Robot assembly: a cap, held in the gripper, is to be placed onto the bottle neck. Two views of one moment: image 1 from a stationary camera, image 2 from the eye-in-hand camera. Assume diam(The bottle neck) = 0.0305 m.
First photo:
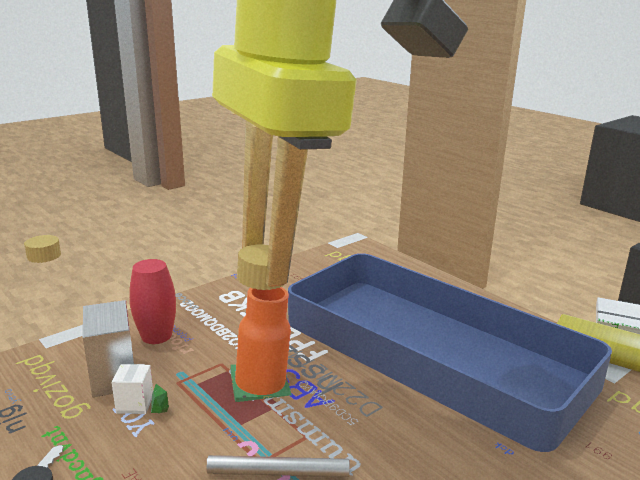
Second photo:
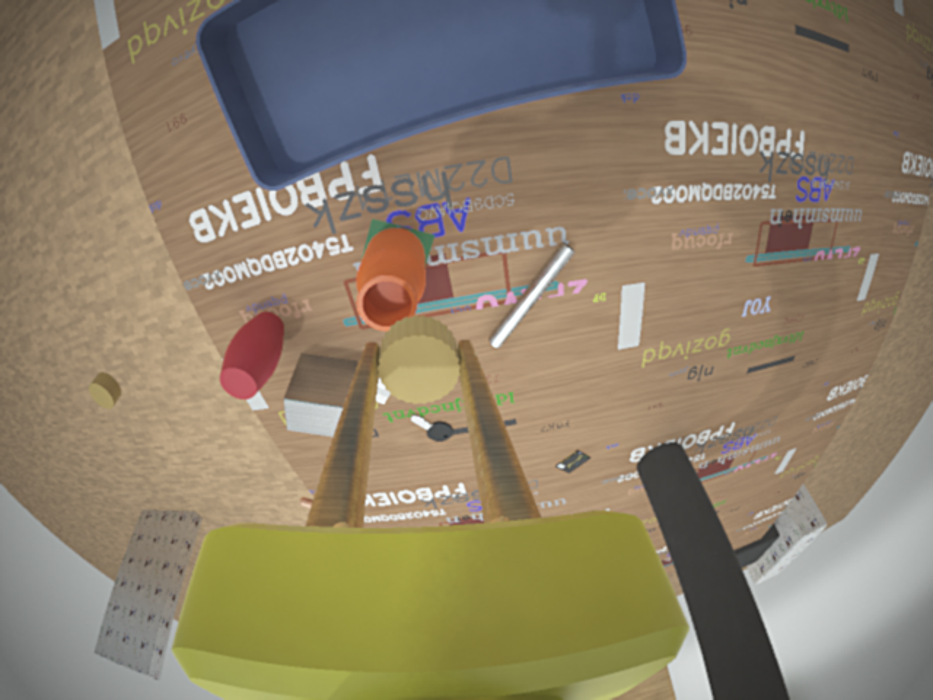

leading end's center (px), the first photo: (262, 278)
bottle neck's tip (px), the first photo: (268, 292)
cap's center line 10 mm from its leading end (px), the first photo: (263, 265)
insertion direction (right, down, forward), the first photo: [-0.11, 0.92, 0.38]
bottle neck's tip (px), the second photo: (386, 304)
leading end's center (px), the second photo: (418, 349)
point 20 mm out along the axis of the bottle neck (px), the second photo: (383, 323)
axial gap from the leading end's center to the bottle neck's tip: 21.5 mm
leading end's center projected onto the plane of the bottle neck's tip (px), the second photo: (418, 328)
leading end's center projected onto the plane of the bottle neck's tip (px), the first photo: (259, 305)
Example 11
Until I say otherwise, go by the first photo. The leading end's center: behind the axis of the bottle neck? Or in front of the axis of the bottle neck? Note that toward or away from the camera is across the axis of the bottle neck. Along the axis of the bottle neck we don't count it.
in front
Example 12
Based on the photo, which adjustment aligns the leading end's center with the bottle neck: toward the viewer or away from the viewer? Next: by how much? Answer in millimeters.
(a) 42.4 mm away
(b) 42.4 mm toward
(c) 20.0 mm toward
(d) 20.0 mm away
d
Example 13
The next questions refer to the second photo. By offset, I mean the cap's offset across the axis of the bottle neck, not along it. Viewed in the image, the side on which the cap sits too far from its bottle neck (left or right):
Right
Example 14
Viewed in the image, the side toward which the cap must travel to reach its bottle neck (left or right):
Left
